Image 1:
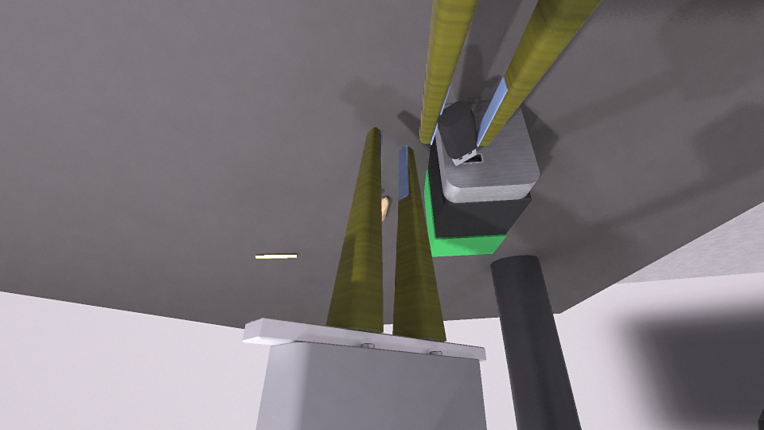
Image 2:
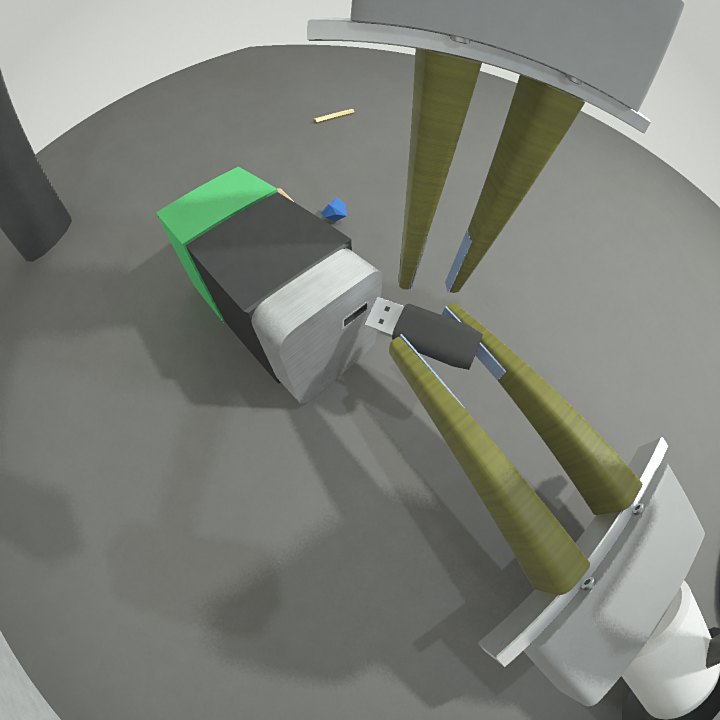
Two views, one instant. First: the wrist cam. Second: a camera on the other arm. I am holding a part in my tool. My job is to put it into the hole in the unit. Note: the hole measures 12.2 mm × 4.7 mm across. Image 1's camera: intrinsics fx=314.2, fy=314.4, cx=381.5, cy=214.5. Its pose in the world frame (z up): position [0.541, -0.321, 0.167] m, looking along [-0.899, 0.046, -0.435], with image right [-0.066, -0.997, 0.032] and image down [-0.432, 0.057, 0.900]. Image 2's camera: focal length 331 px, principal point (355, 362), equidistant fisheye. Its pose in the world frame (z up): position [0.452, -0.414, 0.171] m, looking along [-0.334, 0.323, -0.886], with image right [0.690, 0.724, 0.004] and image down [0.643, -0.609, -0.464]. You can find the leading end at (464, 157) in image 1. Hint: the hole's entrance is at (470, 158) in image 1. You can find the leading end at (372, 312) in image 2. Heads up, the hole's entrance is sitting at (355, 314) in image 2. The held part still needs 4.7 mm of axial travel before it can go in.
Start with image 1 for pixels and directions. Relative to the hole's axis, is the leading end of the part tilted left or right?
right

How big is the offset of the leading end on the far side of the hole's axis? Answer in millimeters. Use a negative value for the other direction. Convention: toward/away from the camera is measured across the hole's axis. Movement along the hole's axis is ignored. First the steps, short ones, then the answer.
Image 1: leading end at (464, 157), hole at (470, 158)
Image 2: leading end at (372, 312), hole at (355, 314)
Let g be the gap along the axis, d the offset away from image 1's camera, and s the offset to the right in image 1
s ≈ -3.0 mm
In image 1 it looks -0.1 mm out along the axis: 0.6 g + 0.8 d + 0.01 s = -0.1
In image 2 it looks 4.2 mm out along the axis: 0.91 g + 0.28 d - 0.32 s = 4.2
Solving: g = 4.7 mm, d = -3.6 mm
Answer: -3.6

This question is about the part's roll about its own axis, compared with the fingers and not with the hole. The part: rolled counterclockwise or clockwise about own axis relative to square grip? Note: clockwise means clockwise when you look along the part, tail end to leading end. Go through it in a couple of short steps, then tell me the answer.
Across its leading end, its midline runs from (454, 163) to (474, 151)
Square in the fingers, that would run from (452, 159) to (476, 155)
So it's rolled about 24° counterclockwise
Answer: counterclockwise

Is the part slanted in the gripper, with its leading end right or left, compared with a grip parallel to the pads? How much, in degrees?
right, 24°

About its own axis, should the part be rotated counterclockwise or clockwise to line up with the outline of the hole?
clockwise

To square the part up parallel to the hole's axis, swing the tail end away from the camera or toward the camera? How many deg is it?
away, 14°
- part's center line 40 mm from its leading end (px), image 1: (454, 115)
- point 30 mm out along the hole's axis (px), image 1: (482, 119)
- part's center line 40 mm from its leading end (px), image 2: (472, 350)
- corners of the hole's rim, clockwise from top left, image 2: (343, 320), (367, 302), (366, 309), (344, 327)
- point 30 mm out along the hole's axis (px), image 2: (413, 364)
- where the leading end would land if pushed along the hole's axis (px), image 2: (363, 305)
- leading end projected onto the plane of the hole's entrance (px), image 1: (462, 162)

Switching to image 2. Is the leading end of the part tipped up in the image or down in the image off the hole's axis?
down

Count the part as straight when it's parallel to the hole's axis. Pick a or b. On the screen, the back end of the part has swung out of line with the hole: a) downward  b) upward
b

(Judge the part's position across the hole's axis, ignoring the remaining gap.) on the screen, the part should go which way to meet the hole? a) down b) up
a
